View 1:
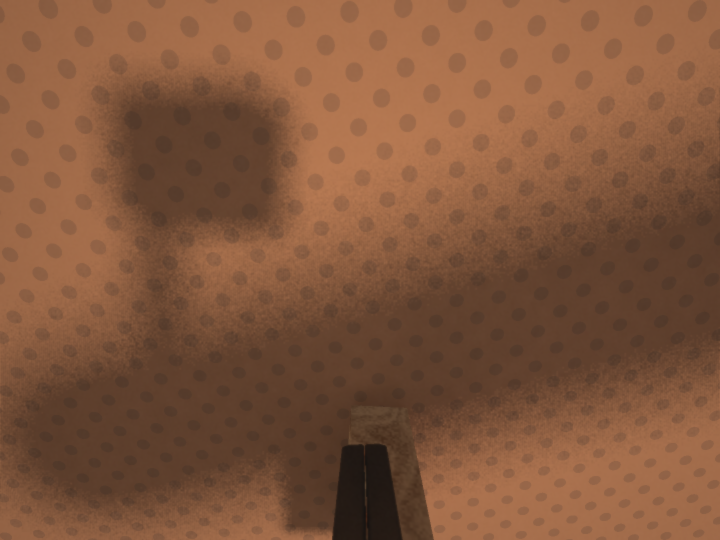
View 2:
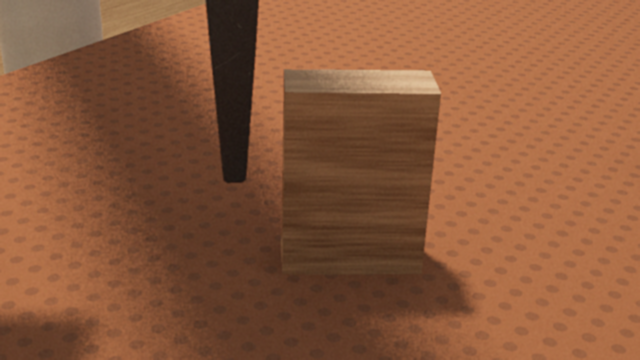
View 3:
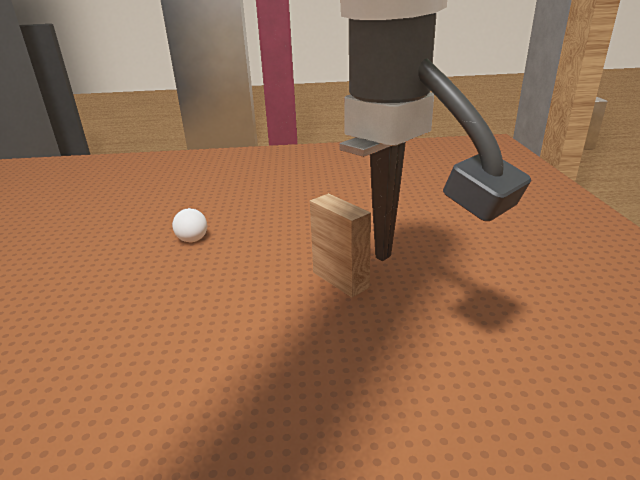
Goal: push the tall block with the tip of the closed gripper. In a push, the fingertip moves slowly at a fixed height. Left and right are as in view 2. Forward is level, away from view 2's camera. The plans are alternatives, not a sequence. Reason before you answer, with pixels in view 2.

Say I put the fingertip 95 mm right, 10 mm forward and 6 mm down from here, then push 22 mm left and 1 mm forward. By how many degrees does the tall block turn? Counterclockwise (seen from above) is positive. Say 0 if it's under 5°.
Center of mass: [354, 174]
Path: [466, 185] to [414, 183]
The line of the push goes through the center of mass.
That leaves almost no lever to turn it.
Answer: 0

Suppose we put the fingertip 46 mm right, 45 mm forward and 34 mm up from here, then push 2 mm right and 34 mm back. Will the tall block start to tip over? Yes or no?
Center of mass: [354, 174]
Path: [351, 60] to [358, 91]
The push is 79 mm up, and the edge of the base is 12 mm past the center of mass.
Tipping takes table friction over about 0.2, and most tables have more.
Answer: Yes

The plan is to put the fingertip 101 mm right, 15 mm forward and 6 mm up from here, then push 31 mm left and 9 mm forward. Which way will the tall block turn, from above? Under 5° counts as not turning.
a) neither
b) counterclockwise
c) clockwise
Center of mass: [354, 174]
Path: [481, 155] to [404, 143]
Looking along the push, its line passes 18 mm right of the center of mass.
Pushing on the right turns it counterclockwise.
Answer: b

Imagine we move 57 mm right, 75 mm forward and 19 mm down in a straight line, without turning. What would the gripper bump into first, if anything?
Path of the gripper's tip: [234, 177] to [365, 142]
Height above the table: 45 mm to 26 mm
After 19 mm, a finger hits the tall block at [285, 80].
Answer: The tall block
